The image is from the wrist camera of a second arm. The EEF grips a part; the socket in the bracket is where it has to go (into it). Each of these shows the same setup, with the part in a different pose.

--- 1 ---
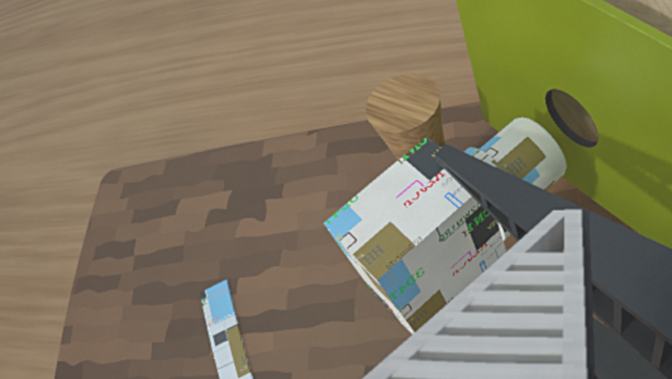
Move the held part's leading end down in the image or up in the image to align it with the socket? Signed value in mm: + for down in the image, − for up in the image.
0
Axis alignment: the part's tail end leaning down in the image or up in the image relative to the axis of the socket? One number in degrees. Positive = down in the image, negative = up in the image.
0.0
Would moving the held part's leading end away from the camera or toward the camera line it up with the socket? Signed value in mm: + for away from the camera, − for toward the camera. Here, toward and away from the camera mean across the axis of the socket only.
0
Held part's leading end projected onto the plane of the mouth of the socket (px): (571, 118)
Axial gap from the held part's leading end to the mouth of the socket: 17 mm

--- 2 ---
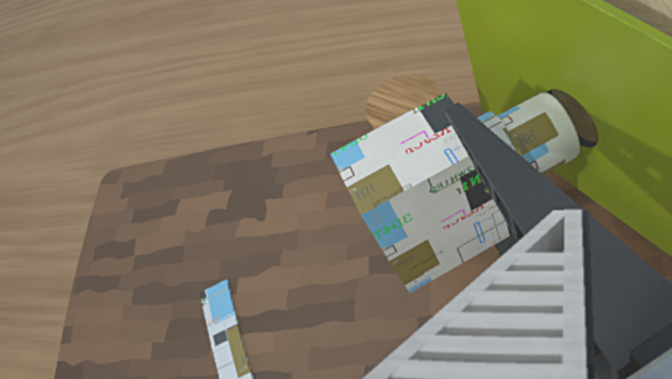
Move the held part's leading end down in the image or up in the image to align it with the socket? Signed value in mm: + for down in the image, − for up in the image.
+1
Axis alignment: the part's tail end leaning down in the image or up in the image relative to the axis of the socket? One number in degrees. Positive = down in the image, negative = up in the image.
-12.1
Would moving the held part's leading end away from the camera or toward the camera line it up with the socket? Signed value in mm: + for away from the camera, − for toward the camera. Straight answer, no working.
+2
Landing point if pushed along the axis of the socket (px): (570, 115)
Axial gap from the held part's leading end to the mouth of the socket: 6 mm
